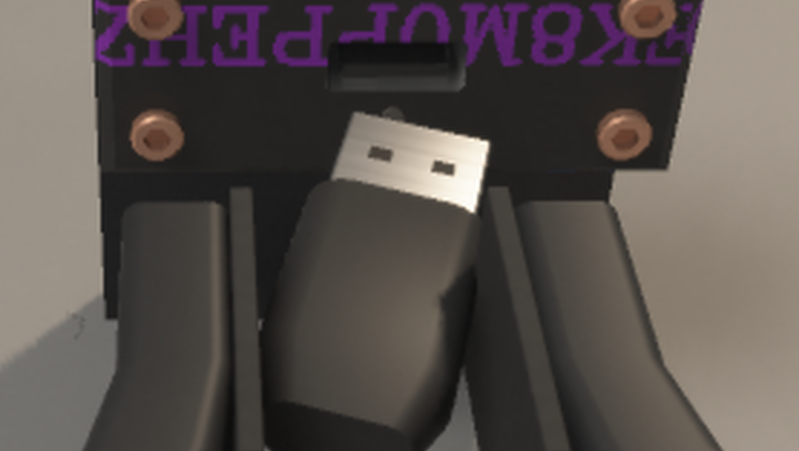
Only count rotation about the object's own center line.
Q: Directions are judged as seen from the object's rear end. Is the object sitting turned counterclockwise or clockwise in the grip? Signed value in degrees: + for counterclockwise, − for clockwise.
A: -6
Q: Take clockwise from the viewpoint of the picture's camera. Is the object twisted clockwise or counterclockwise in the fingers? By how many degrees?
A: clockwise, 6°
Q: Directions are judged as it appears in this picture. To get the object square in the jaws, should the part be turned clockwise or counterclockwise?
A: counterclockwise
